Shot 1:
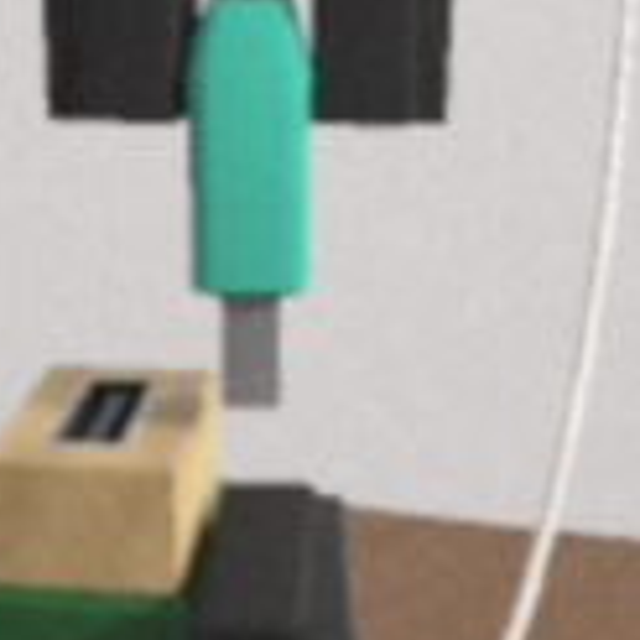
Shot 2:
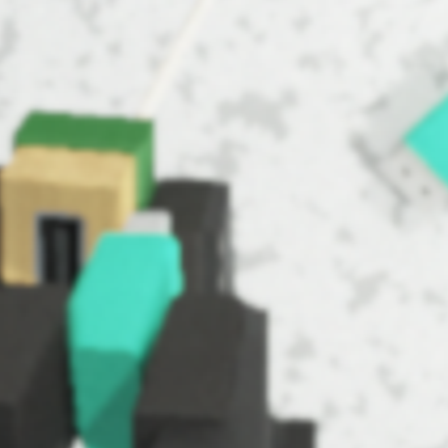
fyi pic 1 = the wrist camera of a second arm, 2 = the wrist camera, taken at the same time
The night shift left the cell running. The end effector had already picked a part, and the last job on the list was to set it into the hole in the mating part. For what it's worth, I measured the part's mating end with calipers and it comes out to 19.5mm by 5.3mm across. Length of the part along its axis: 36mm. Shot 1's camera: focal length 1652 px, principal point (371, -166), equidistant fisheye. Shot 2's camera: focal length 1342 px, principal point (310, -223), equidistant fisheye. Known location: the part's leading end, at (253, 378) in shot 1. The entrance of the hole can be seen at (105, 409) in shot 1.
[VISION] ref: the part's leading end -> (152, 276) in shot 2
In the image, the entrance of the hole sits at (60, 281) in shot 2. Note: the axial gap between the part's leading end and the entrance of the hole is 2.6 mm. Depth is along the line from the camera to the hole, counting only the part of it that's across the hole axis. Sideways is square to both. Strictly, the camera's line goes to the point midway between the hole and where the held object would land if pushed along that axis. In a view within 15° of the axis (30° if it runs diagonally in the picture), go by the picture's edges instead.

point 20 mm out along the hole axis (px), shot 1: (100, 198)
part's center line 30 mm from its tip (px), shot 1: (251, 59)
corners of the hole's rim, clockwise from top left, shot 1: (93, 379), (153, 381), (119, 444), (51, 441)
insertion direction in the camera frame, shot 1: [0.00, 1.00, -0.05]
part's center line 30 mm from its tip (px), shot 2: (118, 385)
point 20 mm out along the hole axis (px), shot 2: (29, 347)
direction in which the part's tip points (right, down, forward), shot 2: [0.03, -0.08, 1.00]
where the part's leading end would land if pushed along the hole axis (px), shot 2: (155, 268)
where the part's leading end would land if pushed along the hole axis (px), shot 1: (253, 404)

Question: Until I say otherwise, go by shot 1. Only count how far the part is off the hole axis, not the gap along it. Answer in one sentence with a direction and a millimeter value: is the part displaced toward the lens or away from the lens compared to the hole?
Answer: It is displaced 1.4 mm away from the lens.

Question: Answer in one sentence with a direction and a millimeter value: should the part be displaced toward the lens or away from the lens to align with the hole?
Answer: It should be displaced 1.4 mm toward the lens.

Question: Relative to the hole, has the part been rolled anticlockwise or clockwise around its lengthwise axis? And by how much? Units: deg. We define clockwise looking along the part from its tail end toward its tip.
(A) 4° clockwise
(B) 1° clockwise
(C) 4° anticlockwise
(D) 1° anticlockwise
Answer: C

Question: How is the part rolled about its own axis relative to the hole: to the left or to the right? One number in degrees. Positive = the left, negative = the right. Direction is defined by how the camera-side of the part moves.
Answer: -4
